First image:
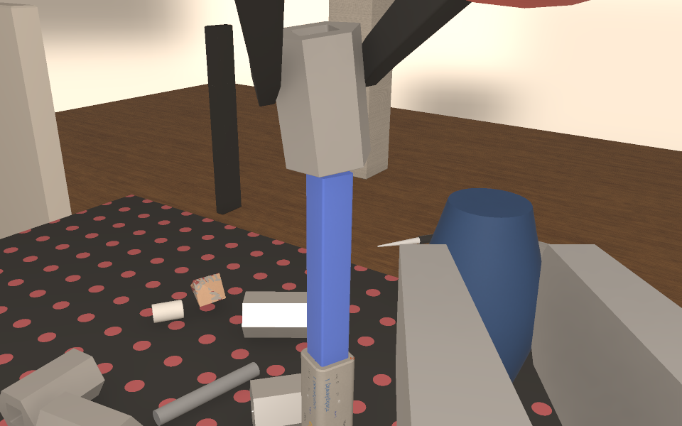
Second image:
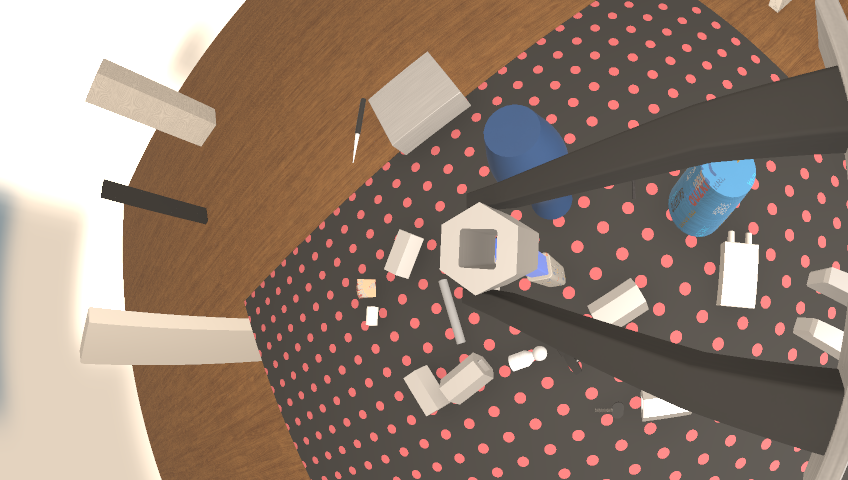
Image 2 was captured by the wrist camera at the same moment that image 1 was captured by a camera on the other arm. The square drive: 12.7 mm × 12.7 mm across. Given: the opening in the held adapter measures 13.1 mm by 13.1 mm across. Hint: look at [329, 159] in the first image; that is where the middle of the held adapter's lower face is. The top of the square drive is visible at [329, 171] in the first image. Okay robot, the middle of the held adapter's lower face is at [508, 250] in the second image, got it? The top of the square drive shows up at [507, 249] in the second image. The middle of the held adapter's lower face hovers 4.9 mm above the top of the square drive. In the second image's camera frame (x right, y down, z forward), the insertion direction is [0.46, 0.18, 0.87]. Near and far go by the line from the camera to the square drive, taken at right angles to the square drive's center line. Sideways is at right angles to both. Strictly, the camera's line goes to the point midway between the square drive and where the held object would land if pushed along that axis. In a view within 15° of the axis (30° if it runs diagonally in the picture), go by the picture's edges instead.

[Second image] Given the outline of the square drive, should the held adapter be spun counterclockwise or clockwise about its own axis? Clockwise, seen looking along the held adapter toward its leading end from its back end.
Counterclockwise

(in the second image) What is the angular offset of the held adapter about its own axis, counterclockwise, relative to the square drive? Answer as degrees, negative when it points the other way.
-13

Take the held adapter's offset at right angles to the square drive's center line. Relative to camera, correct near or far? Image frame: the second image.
Far

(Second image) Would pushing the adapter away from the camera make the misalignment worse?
No

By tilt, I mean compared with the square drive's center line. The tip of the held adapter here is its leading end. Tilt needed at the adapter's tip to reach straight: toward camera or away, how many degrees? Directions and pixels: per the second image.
Toward, 5°

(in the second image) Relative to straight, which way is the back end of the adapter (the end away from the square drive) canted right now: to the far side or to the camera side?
Camera side

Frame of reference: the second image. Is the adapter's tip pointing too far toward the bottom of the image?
No
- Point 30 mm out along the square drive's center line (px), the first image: [330, 86]
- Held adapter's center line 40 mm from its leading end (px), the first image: [315, 43]
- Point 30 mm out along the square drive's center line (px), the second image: [486, 238]
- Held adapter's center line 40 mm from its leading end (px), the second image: [481, 248]
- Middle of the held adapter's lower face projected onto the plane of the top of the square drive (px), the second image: [511, 251]
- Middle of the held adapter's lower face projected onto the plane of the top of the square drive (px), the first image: [329, 173]
